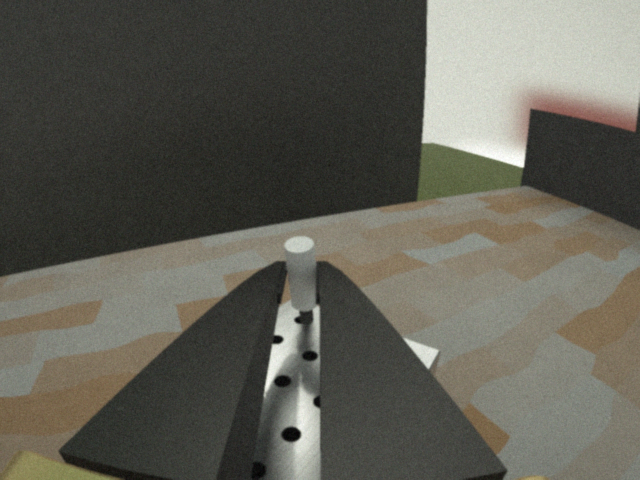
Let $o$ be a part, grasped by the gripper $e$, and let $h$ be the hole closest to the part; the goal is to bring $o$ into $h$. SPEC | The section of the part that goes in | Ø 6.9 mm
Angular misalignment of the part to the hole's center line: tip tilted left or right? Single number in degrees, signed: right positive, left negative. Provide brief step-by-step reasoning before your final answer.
Tip at x=307, y=320
30 mm back along its center line: x=302, y=273
If it were straight, that would be at x=306, y=267
The difference has a component of 4.4 px left
At about 2.2 px/mm, that's 4.4 / 2.2 = 2.0 mm
Its top leans asin(2.0 / 30) = 4° that way, so its tip points right
Answer: 4
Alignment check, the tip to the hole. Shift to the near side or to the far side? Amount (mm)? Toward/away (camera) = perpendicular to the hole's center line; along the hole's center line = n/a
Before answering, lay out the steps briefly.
Tip at x=307, y=320, hole at x=300, y=319
Gap along the axis ≈ 1.1 mm
Pushed straight in, it lands at x=307, y=321
Its miss has a component of 2.1 px to the near side
Scale that way ≈ 1.17 px/mm
Offset = 2.1 / 1.17 = 1.8 mm
Answer: 1.8 mm to the far side
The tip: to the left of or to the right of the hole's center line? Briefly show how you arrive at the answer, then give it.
Tip at x=307, y=320, hole at x=300, y=319
Gap along the axis ≈ 1.1 mm
Pushed straight in, it lands at x=307, y=321
Its miss has a component of 6.0 px right
Scale that way ≈ 1.98 px/mm
Offset = 6.0 / 1.98 = 3.0 mm
Answer: right
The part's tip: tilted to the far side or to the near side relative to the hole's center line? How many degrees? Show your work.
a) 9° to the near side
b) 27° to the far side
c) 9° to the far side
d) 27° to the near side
Tip at x=307, y=320
30 mm back along its center line: x=302, y=273
If it were straight, that would be at x=306, y=267
The difference has a component of 5.0 px to the near side
At about 1.05 px/mm, that's 5.0 / 1.05 = 4.8 mm
Its top leans asin(4.8 / 30) = 9° that way, so its tip points to the far side
Answer: c
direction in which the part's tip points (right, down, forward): [0.05, 0.83, 0.55]
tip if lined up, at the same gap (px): x=300, y=318
